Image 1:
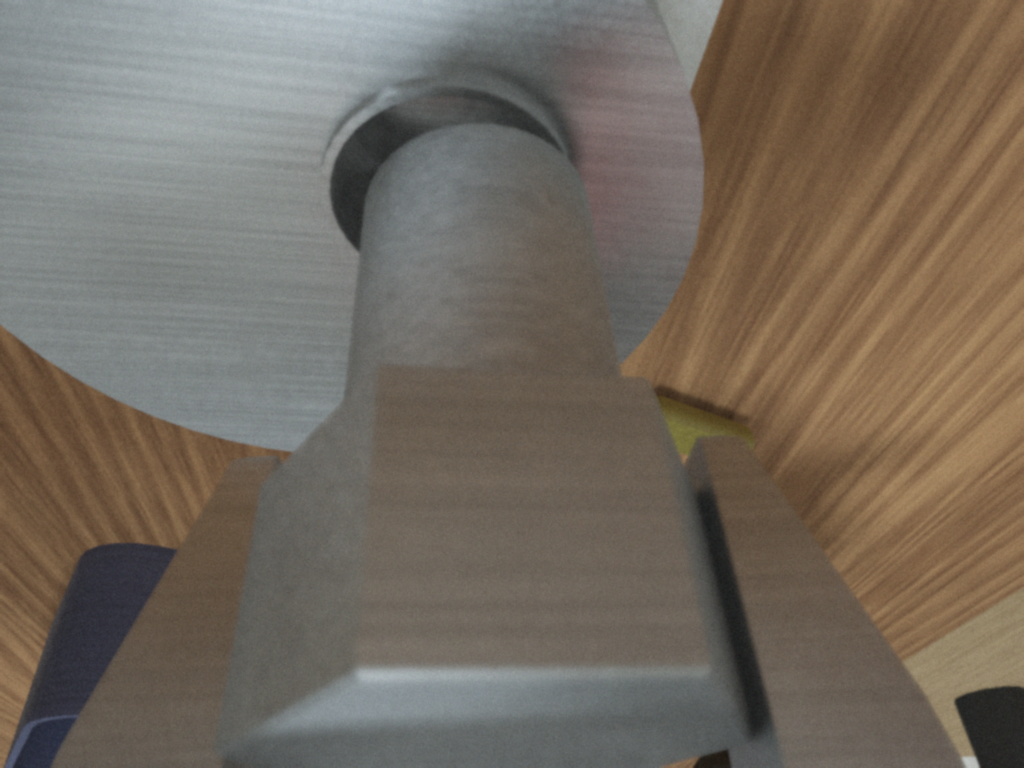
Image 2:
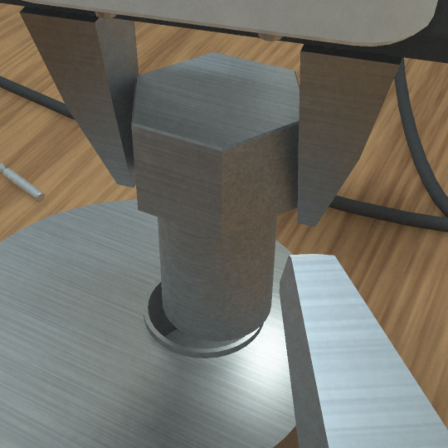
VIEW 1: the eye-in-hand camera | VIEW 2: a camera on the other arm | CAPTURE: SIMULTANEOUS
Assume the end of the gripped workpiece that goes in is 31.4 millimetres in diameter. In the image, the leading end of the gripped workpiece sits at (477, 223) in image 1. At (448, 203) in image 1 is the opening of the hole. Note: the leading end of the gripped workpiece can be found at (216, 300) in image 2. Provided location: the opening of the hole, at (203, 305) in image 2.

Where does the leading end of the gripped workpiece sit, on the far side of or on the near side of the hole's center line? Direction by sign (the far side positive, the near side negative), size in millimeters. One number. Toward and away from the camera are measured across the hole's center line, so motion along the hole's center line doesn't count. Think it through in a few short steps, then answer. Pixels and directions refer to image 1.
Image 1: leading end at (477, 223), hole at (448, 203)
Image 2: leading end at (216, 300), hole at (203, 305)
Let g be the gap along the axis, d the offset away from image 1's camera, and s the offset to the right in image 1
s ≈ 4.1 mm
In image 1 it looks 2.7 mm out along the axis: 0.62 g + 0.79 d - 0.02 s = 2.7
In image 2 it looks 1.6 mm out along the axis: 0.7 g - 0.66 d - 0.27 s = 1.6
Solving: g = 4.1 mm, d = 0.3 mm
Answer: 0.3
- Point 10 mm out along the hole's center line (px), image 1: (448, 250)
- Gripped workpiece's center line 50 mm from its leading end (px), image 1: (491, 554)
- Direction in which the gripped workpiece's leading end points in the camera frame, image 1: [-0.05, -0.79, 0.62]
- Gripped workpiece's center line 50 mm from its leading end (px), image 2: (217, 157)
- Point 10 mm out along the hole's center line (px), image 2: (203, 281)
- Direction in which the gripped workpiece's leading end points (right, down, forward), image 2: [0.05, 0.79, 0.61]
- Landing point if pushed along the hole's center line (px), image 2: (216, 310)
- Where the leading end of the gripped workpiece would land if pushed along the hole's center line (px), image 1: (477, 204)
